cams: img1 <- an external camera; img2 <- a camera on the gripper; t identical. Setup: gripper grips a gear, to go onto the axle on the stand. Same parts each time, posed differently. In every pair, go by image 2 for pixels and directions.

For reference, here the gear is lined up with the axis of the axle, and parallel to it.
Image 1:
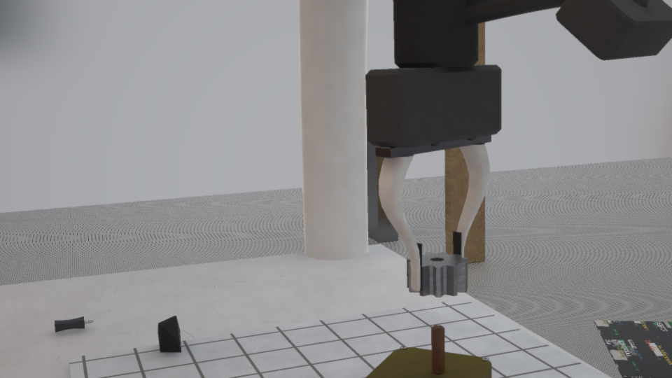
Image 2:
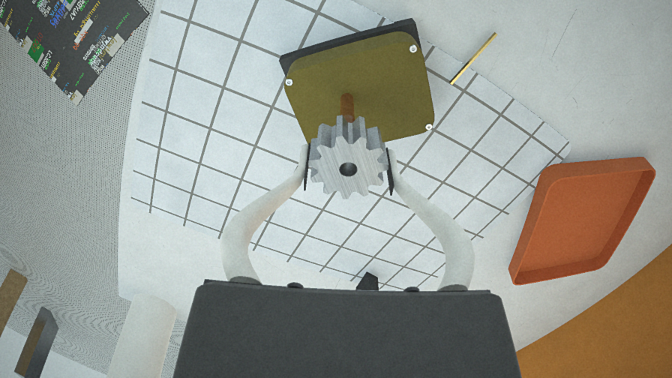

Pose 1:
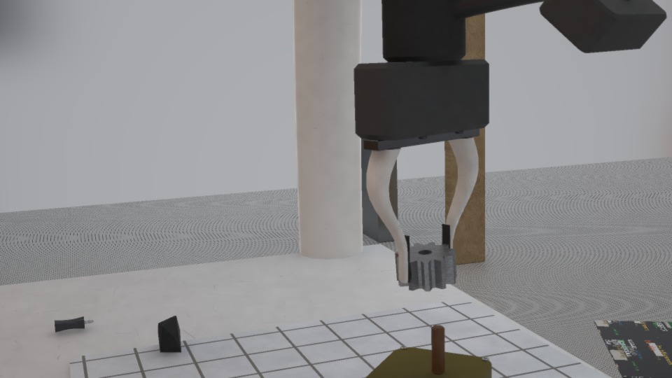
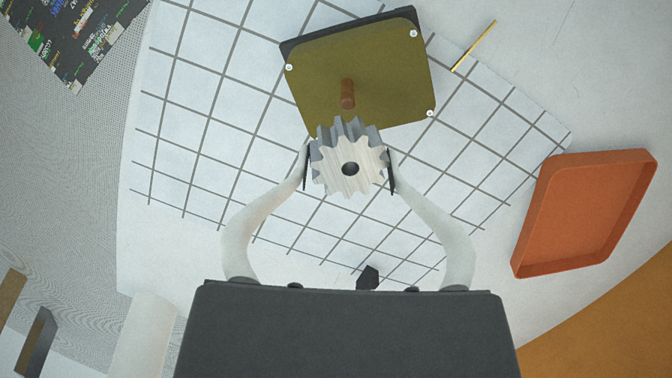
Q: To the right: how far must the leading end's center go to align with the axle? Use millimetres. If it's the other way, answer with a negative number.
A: 1.3
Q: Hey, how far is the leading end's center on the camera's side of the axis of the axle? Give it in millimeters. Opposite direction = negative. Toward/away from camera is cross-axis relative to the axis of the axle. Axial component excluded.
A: -8.8
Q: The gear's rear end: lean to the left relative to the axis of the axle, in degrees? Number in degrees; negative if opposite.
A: -6
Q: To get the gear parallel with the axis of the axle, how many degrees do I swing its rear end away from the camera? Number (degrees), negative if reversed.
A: 1
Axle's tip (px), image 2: [347, 105]
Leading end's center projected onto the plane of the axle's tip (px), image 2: [345, 119]
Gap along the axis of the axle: 28.2 mm

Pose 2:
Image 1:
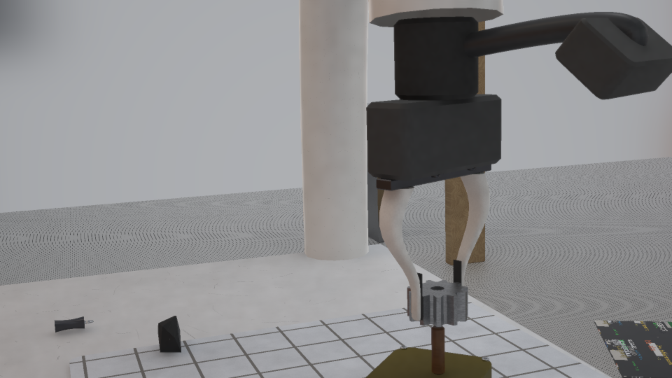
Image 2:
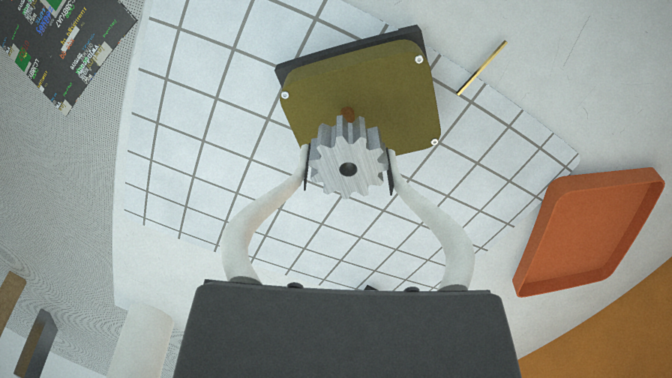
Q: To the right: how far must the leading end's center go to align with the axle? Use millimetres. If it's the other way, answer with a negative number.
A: 0.0
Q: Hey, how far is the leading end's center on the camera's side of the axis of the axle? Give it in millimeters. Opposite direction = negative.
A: -0.1
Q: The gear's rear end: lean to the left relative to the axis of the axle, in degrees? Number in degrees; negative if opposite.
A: 0
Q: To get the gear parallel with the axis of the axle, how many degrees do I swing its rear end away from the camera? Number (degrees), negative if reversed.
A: 0
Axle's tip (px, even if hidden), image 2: [347, 140]
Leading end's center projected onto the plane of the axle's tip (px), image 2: [347, 140]
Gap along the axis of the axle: 6.3 mm

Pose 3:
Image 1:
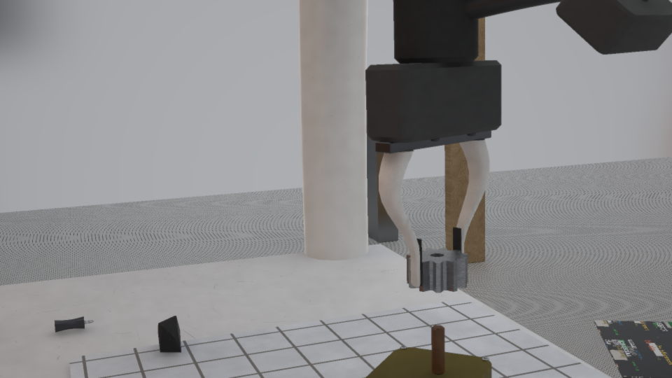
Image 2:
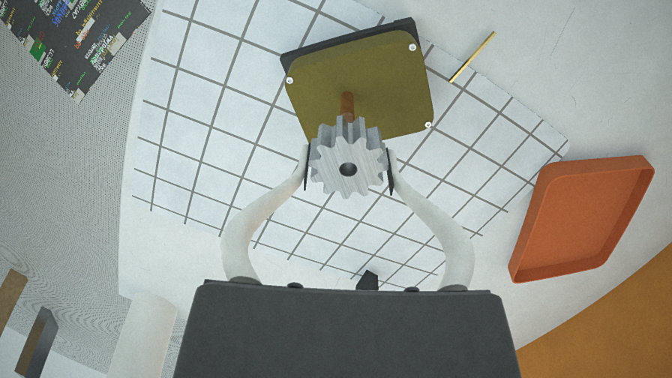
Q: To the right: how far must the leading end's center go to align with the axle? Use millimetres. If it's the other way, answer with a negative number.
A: 0.0
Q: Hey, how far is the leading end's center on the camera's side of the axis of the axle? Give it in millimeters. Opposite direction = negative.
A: -0.1
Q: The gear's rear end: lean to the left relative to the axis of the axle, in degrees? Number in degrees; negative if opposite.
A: 0
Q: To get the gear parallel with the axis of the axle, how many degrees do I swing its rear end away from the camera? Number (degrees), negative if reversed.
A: 0
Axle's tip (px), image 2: [347, 119]
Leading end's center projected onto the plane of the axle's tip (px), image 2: [347, 119]
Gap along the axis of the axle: 27.3 mm
